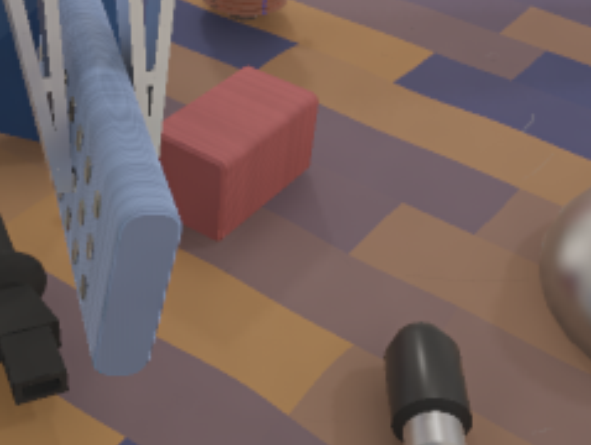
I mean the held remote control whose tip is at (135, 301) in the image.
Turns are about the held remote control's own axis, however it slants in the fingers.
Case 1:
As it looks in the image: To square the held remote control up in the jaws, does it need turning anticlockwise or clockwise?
Anticlockwise

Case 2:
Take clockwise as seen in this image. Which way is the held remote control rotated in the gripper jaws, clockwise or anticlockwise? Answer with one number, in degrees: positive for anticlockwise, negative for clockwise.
-8

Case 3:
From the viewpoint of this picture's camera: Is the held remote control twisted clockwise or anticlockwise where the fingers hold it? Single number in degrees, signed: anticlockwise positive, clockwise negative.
-8

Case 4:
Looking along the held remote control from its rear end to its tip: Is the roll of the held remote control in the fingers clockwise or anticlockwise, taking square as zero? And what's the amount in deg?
8 deg anticlockwise
